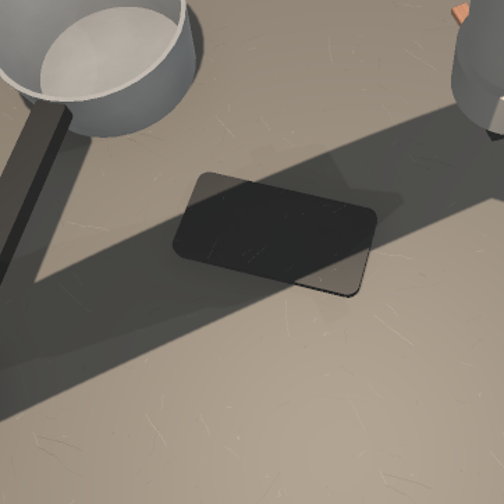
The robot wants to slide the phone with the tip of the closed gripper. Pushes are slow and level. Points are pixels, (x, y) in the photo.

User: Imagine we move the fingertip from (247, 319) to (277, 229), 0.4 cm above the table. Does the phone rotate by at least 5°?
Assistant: No

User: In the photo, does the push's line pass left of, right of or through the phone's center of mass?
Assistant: Through it

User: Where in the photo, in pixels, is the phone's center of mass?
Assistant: (276, 232)

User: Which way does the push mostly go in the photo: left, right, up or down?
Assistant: up
